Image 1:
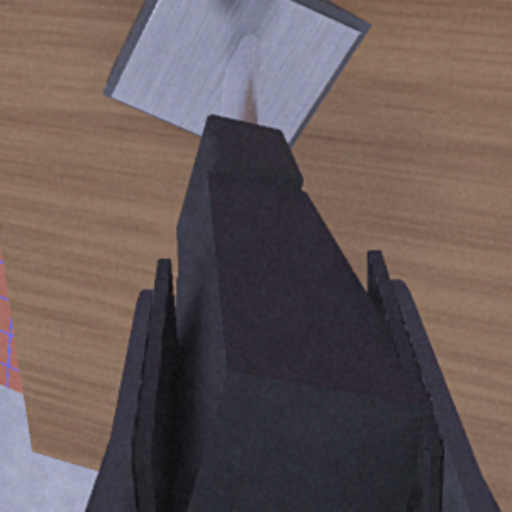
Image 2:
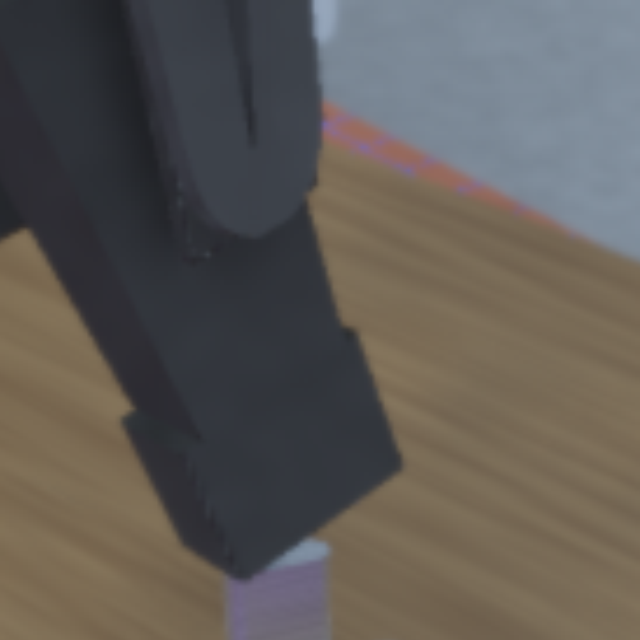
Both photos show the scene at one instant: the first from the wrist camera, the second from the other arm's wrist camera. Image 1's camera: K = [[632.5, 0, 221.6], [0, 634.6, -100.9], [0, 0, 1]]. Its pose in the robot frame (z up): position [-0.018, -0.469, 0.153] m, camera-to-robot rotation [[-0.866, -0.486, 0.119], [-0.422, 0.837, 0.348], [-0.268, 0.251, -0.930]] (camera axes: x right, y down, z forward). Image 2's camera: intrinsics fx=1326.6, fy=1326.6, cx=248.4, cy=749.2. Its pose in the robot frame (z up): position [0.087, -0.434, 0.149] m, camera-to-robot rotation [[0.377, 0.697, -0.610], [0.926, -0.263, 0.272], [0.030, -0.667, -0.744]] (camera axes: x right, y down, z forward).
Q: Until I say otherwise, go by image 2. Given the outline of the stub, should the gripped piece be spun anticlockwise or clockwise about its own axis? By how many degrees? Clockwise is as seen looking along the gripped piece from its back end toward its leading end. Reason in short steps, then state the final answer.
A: Across its leading end, its midline runs from [209, 565] to [370, 450]
Matched to the stub, that would run from [202, 558] to [379, 455]
So it's rolled about 9° anticlockwise
=> 9° clockwise
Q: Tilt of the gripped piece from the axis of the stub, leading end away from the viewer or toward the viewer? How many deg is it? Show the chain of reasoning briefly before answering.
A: If it were straight, the gripped piece would be seen about 64° from end-on
It's seen about 60° from end-on
Its back end leans 64 - 60 = 4° toward the viewer, so its leading end points away from the viewer
=> 4° away
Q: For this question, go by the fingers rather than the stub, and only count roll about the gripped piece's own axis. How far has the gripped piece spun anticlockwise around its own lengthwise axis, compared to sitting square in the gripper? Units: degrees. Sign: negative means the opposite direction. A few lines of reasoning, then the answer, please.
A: Across its leading end, its midline runs from [209, 565] to [370, 450]
Square in the fingers, that would run from [229, 572] to [348, 445]
So it's rolled about 18° clockwise
=> -18
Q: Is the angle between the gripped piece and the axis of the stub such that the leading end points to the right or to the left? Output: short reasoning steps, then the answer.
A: Leading end at [291, 507]
50 mm back along its center line: [119, 103]
If it were straight, that would be at [275, 56]
The difference has a component of 157.0 px to the left
At about 9.95 px/mm, that's 157.0 / 9.95 = 15.8 mm
Its back end leans asin(15.8 / 50) = 18° that way, so its leading end points to the right
=> Right
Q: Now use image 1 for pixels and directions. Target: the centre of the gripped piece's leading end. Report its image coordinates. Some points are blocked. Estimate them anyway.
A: [229, 180]
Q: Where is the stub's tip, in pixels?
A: [235, 149]
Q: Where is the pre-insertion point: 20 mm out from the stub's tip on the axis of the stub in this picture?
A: [229, 228]
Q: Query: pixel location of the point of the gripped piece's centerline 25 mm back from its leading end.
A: [247, 259]
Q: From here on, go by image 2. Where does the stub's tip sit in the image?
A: [275, 558]
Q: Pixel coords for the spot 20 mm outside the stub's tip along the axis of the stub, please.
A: [268, 406]
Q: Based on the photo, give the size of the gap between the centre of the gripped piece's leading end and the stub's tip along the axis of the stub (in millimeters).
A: 6.4
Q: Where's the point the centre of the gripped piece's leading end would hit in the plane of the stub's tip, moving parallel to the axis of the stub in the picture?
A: [292, 553]
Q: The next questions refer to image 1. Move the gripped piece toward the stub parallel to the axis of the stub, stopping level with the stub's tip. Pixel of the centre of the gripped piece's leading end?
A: [231, 157]
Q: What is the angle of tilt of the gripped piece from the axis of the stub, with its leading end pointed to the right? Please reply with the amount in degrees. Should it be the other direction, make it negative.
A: -9
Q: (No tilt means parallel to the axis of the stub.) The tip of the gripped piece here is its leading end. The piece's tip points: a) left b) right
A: a
